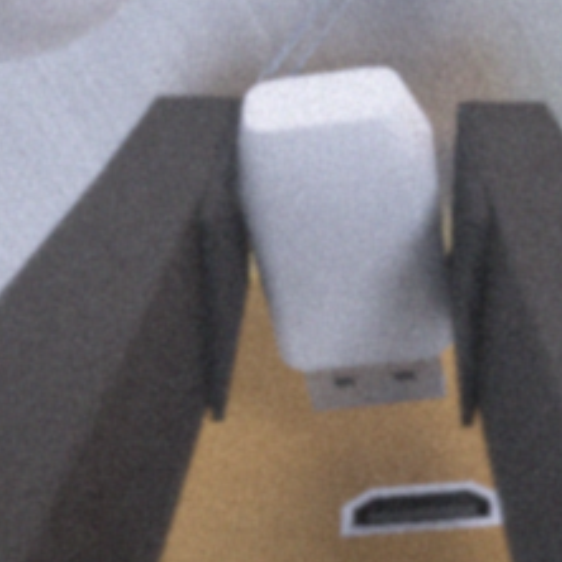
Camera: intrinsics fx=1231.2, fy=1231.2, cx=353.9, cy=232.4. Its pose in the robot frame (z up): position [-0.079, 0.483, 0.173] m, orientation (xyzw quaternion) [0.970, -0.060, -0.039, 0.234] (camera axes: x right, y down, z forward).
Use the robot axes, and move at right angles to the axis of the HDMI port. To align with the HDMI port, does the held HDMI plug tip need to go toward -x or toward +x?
+x
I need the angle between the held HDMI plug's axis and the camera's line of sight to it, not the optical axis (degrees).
42
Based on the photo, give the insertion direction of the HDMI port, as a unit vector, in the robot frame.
[0.00, -1.00, 0.00]
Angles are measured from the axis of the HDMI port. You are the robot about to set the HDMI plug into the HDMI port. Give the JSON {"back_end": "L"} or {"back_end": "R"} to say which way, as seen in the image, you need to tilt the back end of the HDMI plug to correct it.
{"back_end": "R"}
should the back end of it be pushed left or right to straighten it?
right
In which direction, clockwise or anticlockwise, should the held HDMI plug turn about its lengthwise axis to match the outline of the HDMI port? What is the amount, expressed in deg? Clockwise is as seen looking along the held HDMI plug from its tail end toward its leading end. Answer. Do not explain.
2° clockwise
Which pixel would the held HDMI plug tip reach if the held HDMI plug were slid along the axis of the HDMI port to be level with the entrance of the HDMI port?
(390, 463)
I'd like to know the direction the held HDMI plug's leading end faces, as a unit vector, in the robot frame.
[0.00, -0.97, -0.24]
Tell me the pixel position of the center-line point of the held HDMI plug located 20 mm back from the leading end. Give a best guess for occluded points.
(351, 250)
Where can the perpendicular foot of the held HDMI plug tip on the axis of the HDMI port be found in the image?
(410, 431)
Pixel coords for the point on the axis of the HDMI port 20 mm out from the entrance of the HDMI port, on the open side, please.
(398, 344)
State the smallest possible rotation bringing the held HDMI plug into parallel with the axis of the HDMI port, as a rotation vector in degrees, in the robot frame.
[-14, 0, 0]
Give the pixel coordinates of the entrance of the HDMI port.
(421, 507)
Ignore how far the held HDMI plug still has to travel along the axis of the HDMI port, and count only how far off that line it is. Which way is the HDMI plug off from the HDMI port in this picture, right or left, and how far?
Left, 2.5 mm
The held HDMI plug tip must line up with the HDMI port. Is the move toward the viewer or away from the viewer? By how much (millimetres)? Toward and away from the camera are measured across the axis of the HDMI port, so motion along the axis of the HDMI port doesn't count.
8.1 mm toward
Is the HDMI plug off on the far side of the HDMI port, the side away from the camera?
Yes
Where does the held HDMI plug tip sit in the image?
(379, 390)
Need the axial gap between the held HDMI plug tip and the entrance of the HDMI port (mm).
9.6
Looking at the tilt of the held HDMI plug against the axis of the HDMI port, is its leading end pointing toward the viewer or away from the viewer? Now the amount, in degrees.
14° away
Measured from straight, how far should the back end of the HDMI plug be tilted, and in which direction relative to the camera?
14°, away from the camera
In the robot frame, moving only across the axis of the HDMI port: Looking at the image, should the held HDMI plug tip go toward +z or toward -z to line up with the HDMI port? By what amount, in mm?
7.7 mm +z
